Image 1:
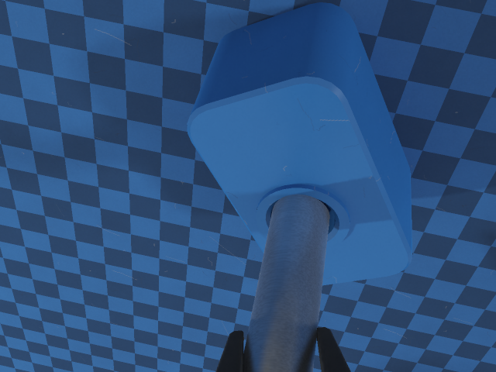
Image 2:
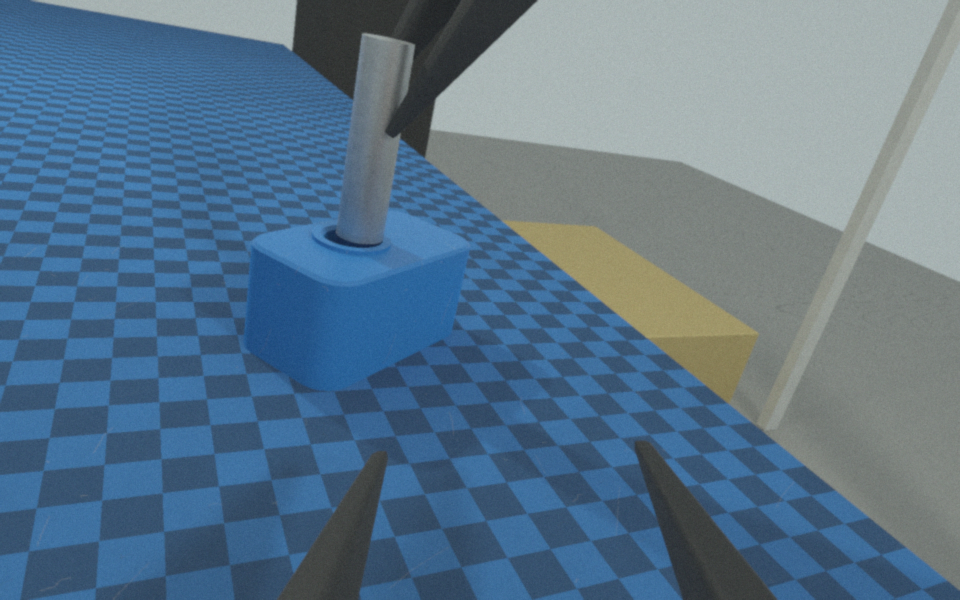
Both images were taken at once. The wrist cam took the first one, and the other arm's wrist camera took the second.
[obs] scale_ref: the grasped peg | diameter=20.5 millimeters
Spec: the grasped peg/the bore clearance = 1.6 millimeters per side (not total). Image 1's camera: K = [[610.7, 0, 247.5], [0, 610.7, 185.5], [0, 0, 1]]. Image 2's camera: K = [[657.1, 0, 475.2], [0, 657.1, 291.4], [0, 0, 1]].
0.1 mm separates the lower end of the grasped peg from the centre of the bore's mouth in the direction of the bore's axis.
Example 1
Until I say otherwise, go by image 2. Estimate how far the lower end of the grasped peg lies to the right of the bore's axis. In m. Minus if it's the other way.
0.0032

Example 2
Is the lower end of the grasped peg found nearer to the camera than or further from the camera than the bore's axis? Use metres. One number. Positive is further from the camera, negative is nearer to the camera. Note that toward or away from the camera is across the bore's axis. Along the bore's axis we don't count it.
0.0022

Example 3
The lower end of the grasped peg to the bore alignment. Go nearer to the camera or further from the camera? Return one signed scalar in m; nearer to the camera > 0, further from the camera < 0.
0.0022
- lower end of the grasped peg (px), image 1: [300, 214]
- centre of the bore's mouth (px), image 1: [302, 221]
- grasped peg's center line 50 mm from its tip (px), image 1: [282, 335]
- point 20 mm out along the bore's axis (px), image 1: [295, 265]
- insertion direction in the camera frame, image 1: [0.17, -0.69, 0.70]
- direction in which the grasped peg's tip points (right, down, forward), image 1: [0.17, -0.69, 0.70]
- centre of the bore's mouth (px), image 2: [352, 236]
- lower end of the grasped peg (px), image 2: [359, 235]
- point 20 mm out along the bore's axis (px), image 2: [358, 191]
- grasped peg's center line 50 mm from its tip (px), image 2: [376, 120]
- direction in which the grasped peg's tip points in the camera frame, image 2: [-0.21, 0.90, 0.39]
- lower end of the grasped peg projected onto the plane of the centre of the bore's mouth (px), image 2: [359, 235]
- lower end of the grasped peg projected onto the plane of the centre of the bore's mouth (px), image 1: [300, 214]
